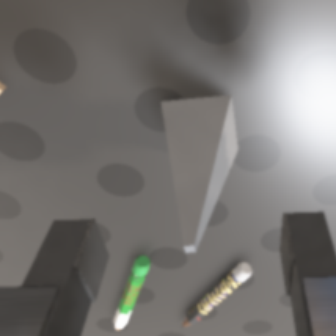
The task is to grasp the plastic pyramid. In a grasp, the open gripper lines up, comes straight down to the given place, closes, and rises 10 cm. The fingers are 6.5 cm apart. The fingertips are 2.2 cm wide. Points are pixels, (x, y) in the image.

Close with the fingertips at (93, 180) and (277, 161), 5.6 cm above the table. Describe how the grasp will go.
The fingers miss it, and close on air.
